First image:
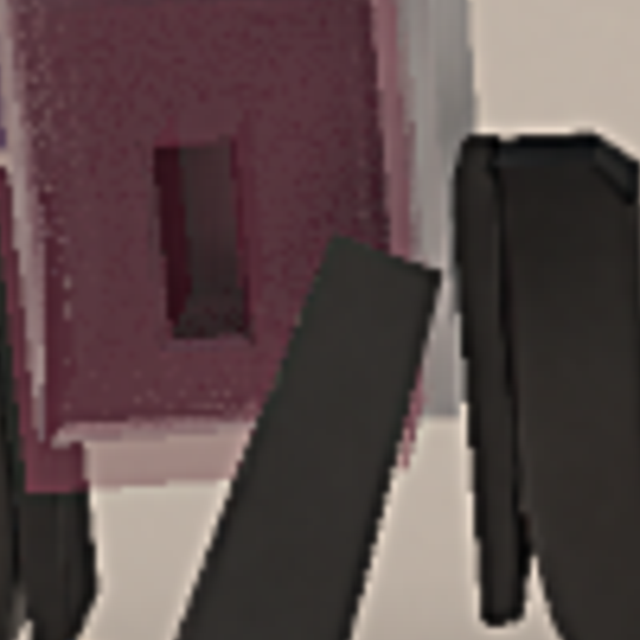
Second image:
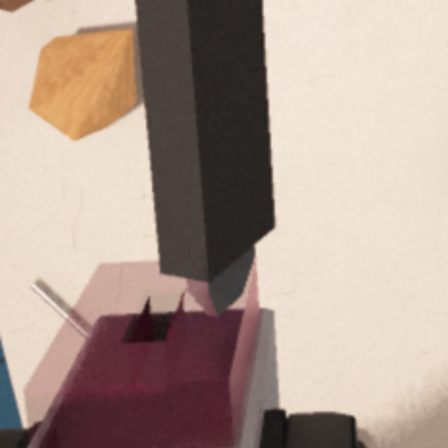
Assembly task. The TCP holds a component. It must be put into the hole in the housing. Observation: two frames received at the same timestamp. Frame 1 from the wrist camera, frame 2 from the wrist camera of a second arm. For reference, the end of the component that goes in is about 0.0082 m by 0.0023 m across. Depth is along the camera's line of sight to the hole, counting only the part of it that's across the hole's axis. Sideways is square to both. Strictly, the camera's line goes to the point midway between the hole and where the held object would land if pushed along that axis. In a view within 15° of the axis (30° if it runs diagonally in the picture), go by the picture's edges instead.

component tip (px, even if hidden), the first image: (357, 314)
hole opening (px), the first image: (197, 247)
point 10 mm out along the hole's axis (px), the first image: (151, 346)
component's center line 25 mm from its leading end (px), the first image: (263, 615)
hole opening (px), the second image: (156, 313)
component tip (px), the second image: (225, 304)
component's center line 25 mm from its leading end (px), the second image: (206, 48)
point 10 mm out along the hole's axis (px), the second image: (147, 219)
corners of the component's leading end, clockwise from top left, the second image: (207, 314), (232, 292), (242, 294), (218, 317)
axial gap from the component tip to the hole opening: 0.2 cm
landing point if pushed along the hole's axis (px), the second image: (226, 324)
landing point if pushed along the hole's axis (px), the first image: (364, 294)
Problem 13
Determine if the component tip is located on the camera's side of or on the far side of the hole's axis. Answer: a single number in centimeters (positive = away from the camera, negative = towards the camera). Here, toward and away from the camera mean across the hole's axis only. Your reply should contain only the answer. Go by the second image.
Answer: -0.4
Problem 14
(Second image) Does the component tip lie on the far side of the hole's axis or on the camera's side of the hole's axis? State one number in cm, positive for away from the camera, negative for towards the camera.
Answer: -0.4
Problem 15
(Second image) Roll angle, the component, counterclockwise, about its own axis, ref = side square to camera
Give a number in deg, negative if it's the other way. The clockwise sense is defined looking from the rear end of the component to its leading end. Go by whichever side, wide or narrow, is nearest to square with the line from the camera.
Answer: -34
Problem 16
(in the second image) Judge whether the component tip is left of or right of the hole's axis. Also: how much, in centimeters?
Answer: right, 0.7 cm
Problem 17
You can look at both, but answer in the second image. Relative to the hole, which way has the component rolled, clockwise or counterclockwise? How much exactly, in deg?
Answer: clockwise, 25°
